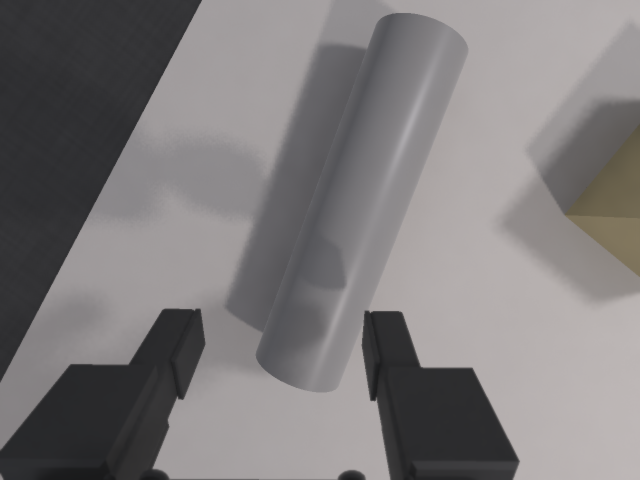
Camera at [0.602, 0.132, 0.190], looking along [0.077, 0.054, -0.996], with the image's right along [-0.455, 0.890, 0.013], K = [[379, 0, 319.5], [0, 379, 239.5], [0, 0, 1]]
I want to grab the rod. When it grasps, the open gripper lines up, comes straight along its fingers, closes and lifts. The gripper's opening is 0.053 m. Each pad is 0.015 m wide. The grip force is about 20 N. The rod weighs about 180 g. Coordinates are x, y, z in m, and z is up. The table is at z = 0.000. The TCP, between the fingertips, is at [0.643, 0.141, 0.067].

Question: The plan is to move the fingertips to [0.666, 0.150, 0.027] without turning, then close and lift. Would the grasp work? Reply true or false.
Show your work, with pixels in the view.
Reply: Open fingertips: [226, 351] and [345, 352]
Their height above the table: 0.027 m
Way in: a finger hits the rod at [348, 347].
Answer: false

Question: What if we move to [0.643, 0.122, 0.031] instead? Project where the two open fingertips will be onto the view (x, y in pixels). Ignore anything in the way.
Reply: [188, 279] and [313, 281]

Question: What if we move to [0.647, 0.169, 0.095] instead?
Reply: [262, 422] and [462, 423]

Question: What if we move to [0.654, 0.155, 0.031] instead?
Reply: [245, 335] and [368, 336]

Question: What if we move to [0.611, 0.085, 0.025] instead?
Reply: [145, 173] and [269, 175]
